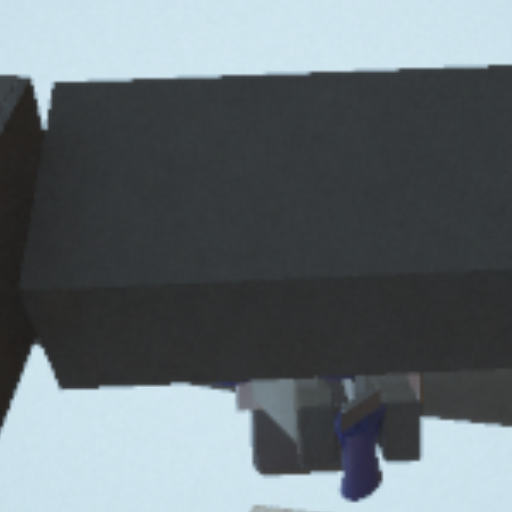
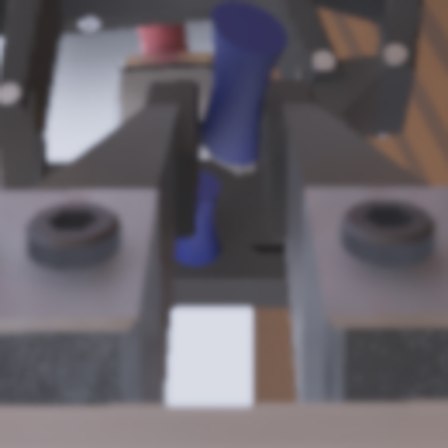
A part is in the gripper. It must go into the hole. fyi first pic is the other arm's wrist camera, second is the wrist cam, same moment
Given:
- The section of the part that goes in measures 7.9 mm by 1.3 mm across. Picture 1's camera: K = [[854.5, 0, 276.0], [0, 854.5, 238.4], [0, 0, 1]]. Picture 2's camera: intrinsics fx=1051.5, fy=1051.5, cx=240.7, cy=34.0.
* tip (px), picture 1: [358, 399]
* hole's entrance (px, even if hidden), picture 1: [475, 220]
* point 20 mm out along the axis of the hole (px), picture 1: [447, 324]
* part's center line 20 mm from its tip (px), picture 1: [360, 452]
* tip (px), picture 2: [225, 161]
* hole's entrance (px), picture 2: [272, 248]
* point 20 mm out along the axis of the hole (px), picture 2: [276, 205]
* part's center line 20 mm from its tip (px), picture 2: [238, 88]
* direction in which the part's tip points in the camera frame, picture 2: [-0.09, 0.53, 0.85]
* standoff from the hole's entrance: 51.7 mm
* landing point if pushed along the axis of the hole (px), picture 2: [227, 286]
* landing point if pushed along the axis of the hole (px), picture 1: [391, 175]
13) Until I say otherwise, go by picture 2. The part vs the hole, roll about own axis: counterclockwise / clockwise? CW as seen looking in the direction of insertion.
clockwise
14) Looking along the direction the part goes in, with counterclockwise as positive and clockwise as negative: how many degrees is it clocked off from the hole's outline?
-31°
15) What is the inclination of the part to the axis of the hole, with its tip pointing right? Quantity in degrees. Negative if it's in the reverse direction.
-5
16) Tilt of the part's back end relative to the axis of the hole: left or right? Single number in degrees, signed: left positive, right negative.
-5
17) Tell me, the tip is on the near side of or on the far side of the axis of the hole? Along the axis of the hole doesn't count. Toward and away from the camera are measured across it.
near side
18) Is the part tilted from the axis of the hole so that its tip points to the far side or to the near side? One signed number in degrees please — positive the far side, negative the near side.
0
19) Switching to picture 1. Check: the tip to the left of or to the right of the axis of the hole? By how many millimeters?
9.8 mm left
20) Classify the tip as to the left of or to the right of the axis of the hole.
left
